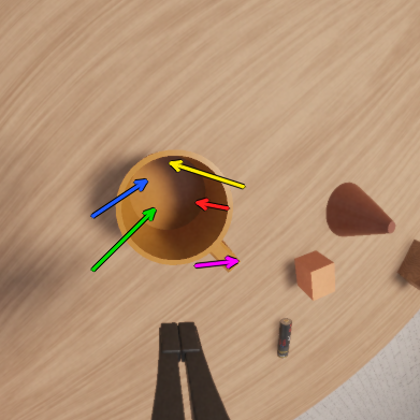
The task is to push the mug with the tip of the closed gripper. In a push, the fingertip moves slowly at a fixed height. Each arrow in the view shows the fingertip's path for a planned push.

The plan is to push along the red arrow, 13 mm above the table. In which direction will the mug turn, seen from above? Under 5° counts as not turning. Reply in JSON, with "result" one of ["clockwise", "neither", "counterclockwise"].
{"result": "neither"}
